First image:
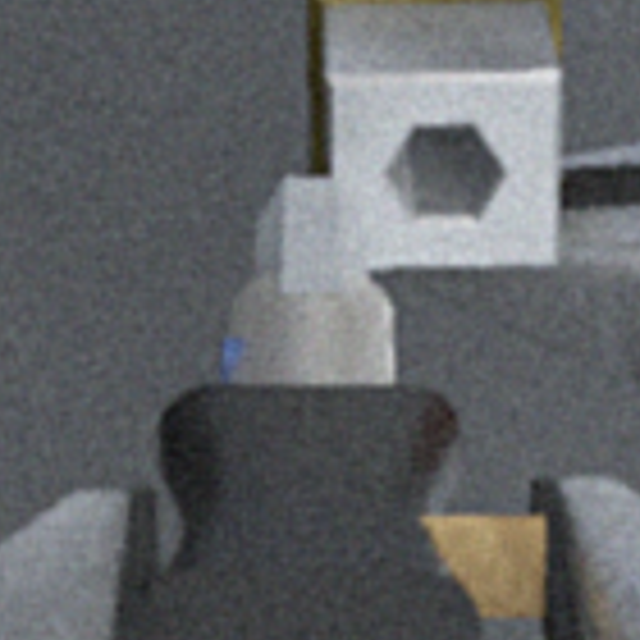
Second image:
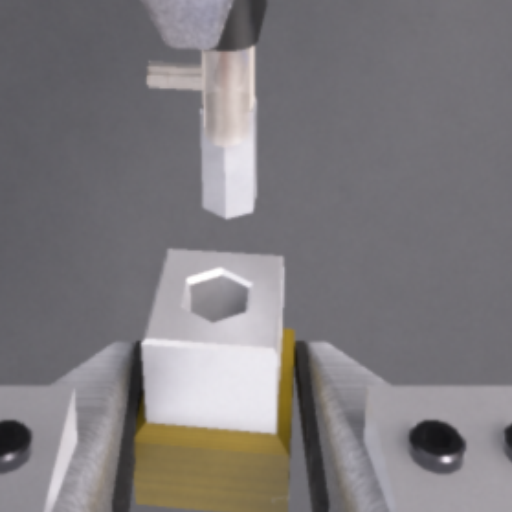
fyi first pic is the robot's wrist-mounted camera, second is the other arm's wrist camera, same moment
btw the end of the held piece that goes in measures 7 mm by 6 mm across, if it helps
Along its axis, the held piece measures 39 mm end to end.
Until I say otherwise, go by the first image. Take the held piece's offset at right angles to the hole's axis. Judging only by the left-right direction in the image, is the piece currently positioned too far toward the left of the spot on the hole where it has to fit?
Yes
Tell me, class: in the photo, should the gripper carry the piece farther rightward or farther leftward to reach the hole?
It should carry it farther rightward.
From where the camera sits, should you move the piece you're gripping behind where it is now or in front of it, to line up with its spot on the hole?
Behind
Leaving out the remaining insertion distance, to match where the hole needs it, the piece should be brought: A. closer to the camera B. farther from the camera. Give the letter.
B
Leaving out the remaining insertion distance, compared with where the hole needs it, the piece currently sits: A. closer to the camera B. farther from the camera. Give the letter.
A
